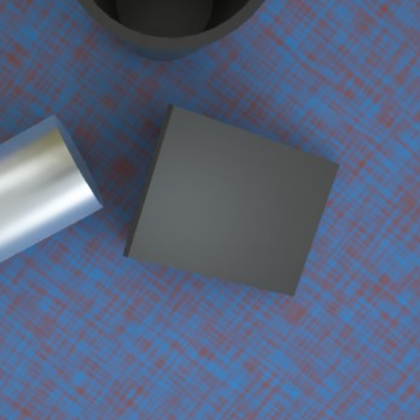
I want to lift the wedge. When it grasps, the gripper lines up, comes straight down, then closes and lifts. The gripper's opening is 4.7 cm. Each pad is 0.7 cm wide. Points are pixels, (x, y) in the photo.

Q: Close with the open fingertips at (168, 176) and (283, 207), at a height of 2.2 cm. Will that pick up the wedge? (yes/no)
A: no
